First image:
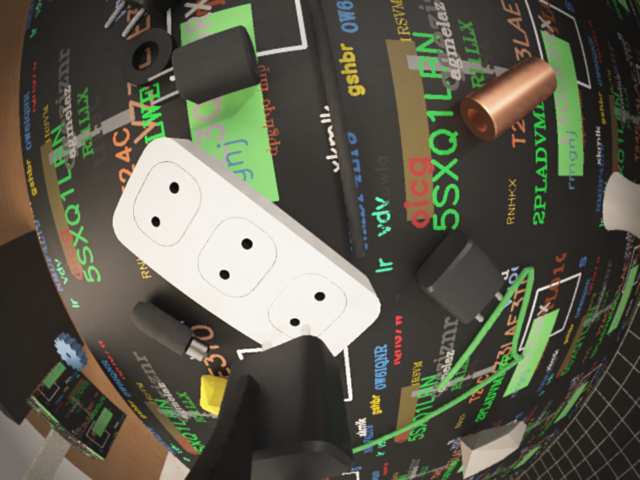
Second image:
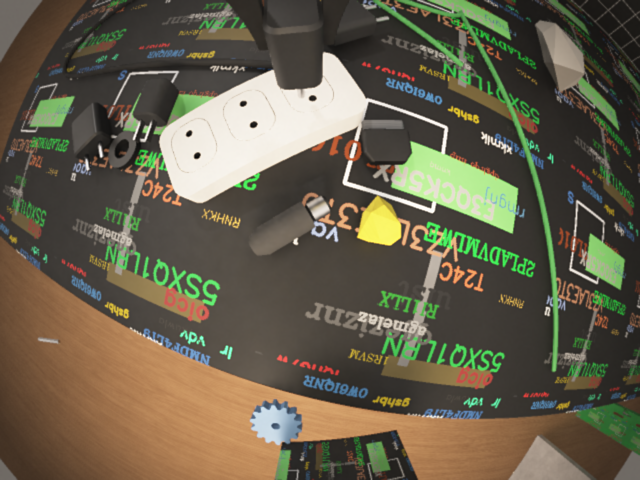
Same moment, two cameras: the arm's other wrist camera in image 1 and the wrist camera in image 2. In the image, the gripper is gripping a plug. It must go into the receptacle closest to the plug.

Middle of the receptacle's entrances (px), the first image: [307, 309]
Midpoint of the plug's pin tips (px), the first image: [286, 336]
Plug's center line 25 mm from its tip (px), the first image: [283, 379]
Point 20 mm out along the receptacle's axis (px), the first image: [307, 336]
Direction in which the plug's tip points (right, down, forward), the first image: [-0.04, -0.34, 0.94]
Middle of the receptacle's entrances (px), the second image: [306, 88]
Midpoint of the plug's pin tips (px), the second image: [300, 83]
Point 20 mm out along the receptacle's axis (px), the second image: [304, 69]
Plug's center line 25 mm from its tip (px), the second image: [297, 55]
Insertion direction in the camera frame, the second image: [0.01, 0.01, 1.00]
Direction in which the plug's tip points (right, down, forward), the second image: [0.01, 0.01, 1.00]
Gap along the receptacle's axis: 17.8 mm
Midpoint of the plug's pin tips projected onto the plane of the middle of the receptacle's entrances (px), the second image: [302, 99]
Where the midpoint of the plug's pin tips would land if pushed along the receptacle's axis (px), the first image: [288, 312]

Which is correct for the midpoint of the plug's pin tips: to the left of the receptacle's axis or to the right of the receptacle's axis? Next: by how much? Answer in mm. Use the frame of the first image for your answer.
8.9 mm left

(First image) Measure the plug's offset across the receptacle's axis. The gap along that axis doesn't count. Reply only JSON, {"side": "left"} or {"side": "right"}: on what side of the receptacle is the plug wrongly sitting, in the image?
{"side": "left"}

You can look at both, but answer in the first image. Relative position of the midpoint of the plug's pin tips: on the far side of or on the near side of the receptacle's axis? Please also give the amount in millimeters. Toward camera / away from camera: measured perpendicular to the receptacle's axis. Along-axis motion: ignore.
2.2 mm to the far side

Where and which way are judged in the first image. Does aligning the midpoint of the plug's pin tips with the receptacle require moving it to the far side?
No

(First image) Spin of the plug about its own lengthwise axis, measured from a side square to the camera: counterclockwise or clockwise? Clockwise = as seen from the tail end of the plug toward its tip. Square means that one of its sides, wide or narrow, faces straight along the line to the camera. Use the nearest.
Counterclockwise

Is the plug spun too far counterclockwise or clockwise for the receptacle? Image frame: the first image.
Clockwise

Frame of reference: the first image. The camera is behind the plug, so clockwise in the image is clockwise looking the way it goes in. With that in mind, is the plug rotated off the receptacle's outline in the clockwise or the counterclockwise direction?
It's rotated off in the clockwise direction.

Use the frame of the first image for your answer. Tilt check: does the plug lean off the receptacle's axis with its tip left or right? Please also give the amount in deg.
0 degrees

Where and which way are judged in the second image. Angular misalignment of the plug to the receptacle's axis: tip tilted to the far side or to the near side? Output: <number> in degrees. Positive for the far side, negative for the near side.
0
